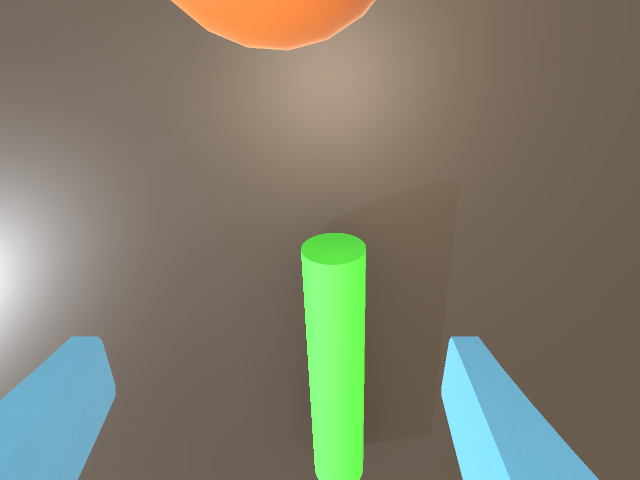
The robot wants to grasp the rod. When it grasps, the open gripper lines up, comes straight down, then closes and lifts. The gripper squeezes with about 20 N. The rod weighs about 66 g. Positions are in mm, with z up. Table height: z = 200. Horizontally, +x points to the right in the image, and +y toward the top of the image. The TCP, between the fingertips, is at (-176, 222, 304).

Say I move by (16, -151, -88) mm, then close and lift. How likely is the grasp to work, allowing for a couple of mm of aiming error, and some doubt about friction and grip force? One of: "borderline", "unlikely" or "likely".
borderline
